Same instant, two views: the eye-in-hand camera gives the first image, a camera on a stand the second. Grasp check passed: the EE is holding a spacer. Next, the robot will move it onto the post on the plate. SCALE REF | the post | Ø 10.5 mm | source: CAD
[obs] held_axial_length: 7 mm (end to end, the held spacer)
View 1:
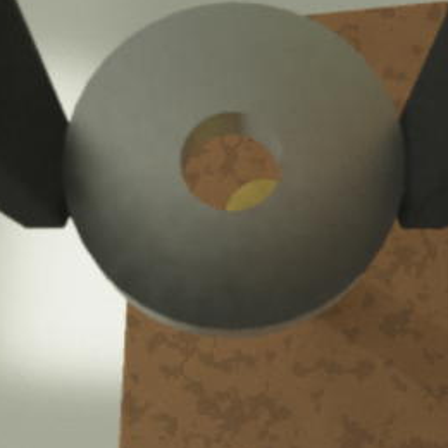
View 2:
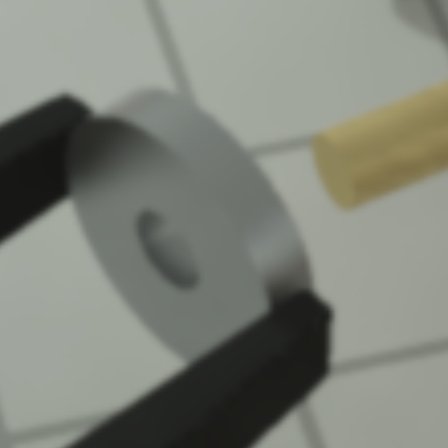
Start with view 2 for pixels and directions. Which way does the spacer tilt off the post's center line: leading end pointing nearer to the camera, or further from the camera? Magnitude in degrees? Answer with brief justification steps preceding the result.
If it were straight, the spacer would be seen about 71° from end-on
It's seen about 63° from end-on
Its back end leans 71 - 63 = 8° nearer to the camera, so its leading end points further from the camera
Answer: 8° further
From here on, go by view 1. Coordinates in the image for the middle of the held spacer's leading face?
(231, 180)
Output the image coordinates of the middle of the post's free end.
(261, 216)
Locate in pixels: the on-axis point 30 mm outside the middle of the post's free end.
(203, 146)
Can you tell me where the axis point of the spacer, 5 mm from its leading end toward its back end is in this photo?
(231, 167)
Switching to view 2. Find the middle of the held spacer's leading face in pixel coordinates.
(211, 220)
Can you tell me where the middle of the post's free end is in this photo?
(332, 171)
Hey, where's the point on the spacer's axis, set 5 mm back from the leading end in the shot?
(181, 240)
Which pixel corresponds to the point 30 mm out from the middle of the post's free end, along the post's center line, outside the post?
(119, 258)
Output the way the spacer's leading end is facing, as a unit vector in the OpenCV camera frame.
[0.72, -0.52, 0.46]
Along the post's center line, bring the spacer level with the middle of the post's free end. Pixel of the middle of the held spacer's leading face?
(332, 171)
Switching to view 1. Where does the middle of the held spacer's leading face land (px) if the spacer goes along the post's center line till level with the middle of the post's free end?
(261, 216)
